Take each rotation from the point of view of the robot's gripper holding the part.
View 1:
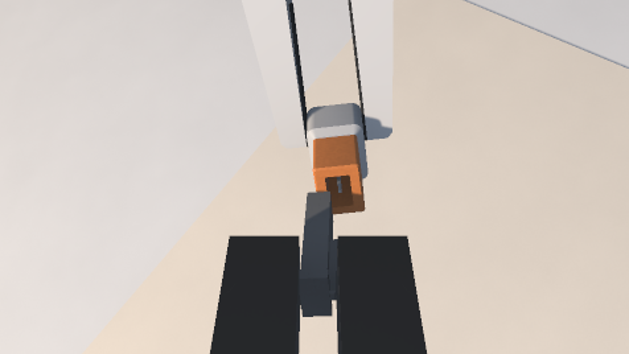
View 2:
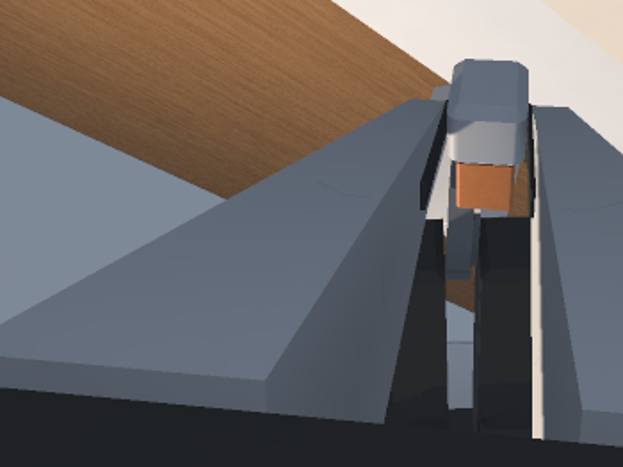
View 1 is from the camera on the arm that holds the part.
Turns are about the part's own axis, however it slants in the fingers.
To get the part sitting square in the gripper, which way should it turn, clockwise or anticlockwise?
clockwise
